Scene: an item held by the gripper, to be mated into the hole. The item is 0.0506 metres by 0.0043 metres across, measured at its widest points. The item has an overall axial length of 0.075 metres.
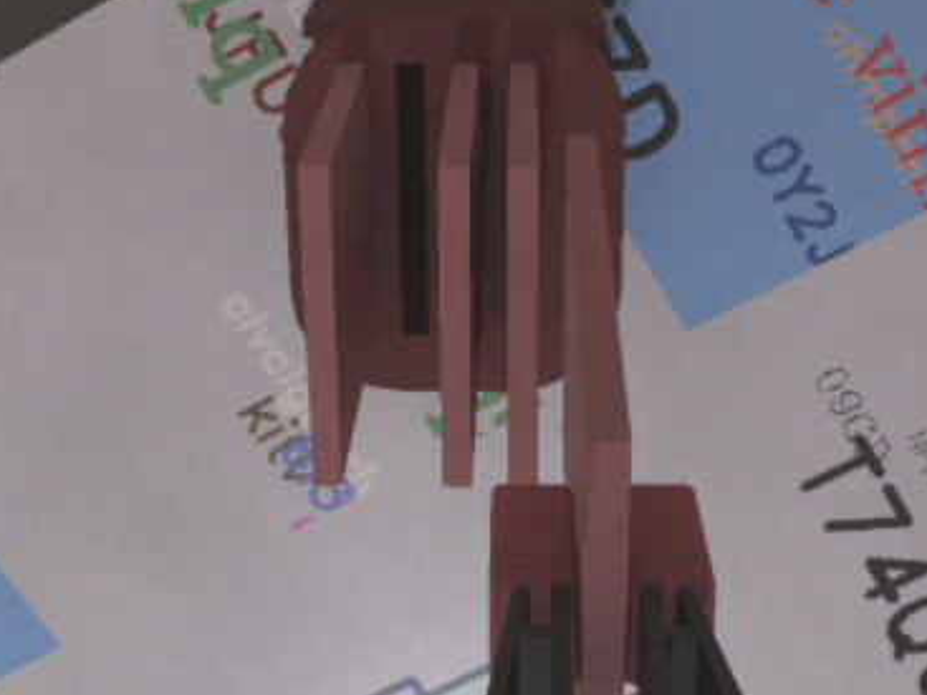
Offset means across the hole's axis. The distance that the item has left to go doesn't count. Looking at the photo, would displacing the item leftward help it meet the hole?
Yes
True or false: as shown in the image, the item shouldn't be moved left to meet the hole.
False
